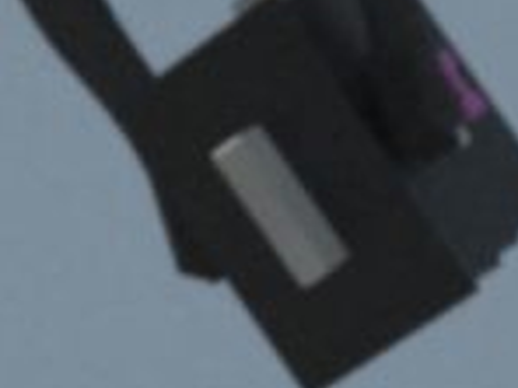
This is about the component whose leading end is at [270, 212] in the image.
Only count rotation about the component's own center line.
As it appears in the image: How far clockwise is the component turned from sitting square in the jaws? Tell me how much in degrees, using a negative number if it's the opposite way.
-4
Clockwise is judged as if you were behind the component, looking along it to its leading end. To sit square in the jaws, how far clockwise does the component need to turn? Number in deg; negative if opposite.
-4
